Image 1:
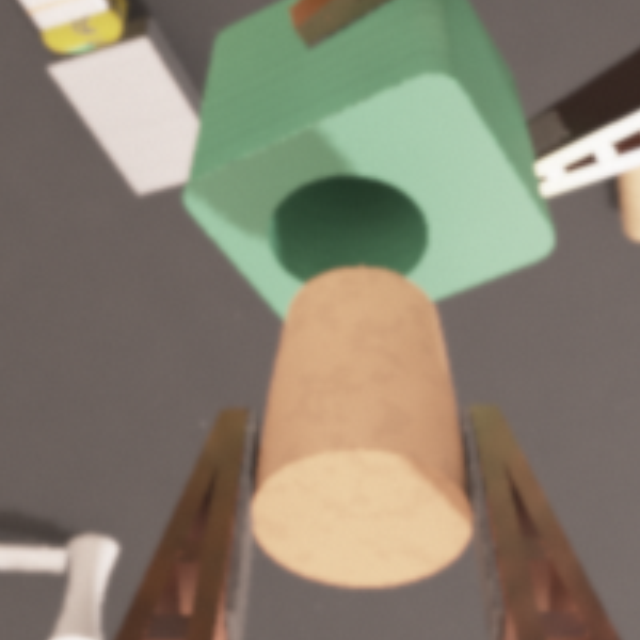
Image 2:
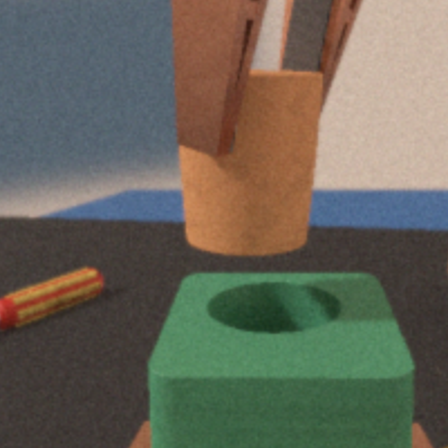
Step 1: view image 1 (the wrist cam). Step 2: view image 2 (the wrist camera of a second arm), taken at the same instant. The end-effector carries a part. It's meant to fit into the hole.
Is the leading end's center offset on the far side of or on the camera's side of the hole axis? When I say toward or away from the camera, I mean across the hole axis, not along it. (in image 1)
far side
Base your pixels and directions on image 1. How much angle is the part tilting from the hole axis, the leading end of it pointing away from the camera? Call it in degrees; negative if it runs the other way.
1
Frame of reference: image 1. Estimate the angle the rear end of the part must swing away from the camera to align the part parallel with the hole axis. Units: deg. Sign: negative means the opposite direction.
1
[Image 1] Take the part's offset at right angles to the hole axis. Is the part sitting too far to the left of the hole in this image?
No
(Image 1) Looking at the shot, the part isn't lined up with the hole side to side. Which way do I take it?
Left
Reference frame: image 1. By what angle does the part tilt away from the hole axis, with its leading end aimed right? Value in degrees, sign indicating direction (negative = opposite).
1
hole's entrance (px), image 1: (348, 236)
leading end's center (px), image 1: (361, 323)
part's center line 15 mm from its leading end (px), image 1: (361, 416)
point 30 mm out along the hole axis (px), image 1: (349, 414)
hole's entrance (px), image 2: (274, 305)
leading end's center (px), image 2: (246, 237)
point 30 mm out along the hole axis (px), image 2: (273, 137)
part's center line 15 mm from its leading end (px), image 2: (248, 152)
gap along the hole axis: 12.1 mm
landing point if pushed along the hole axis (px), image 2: (247, 303)
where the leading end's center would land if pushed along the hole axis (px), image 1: (360, 259)
